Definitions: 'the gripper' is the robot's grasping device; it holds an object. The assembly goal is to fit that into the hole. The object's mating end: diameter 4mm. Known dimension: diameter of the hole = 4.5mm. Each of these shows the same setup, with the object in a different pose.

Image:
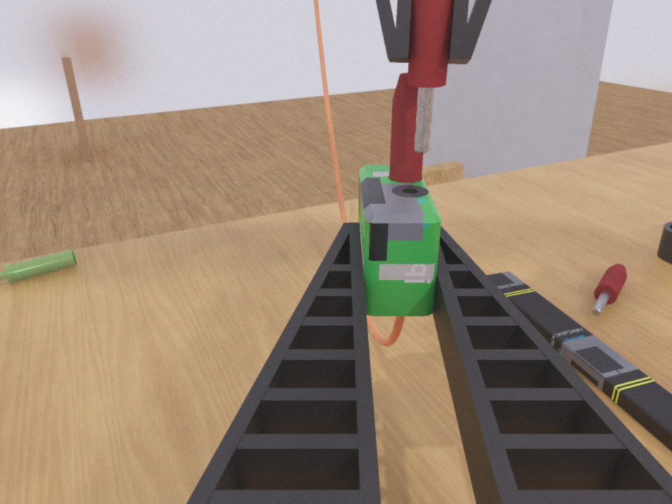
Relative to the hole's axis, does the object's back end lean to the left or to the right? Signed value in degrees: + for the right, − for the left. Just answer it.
0
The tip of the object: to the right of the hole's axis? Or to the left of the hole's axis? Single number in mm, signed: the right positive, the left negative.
+2
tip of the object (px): (421, 151)
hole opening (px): (410, 191)
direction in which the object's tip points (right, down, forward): [0.01, 0.87, 0.49]

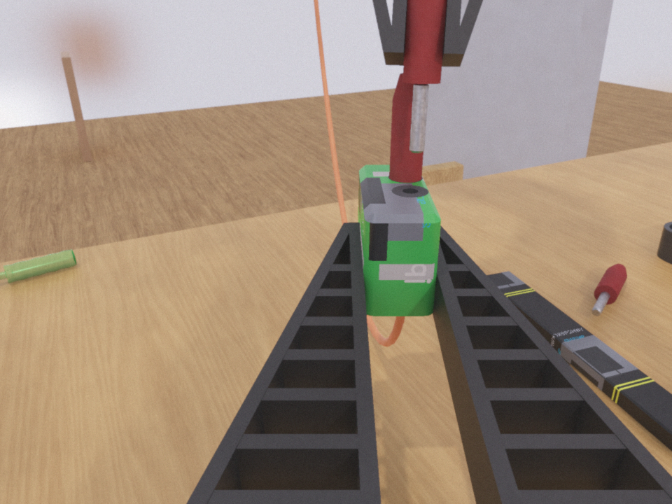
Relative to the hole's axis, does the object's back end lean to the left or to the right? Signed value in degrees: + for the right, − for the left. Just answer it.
0
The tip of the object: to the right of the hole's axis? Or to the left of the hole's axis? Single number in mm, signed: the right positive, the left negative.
+1
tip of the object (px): (416, 152)
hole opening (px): (410, 191)
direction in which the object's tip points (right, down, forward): [-0.02, 0.94, 0.35]

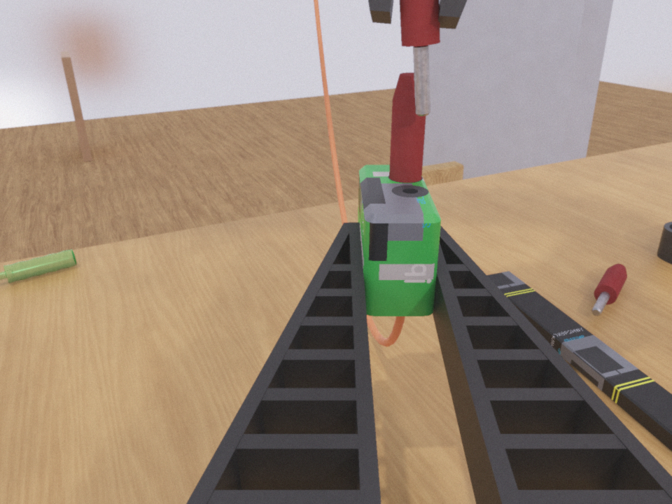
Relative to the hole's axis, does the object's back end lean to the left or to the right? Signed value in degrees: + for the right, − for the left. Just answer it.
-6
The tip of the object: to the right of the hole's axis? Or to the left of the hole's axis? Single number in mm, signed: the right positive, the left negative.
+2
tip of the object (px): (423, 114)
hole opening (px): (410, 191)
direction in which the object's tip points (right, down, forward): [0.10, 0.90, 0.42]
